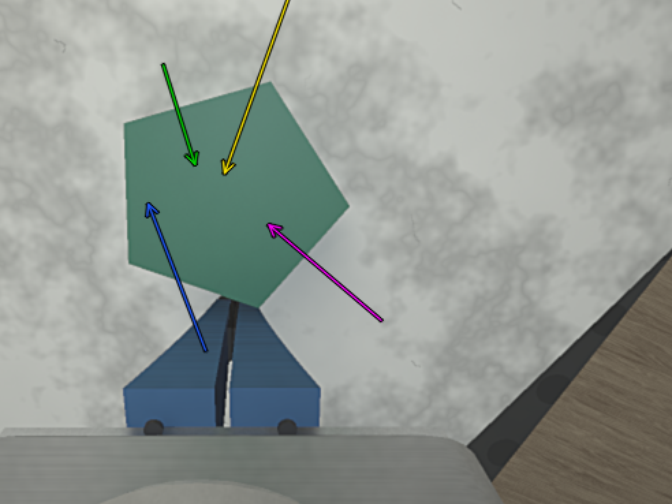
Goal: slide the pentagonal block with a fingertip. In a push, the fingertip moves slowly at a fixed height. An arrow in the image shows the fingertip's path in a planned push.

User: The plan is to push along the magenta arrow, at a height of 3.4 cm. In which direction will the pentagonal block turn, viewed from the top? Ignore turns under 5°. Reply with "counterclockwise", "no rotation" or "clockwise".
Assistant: no rotation
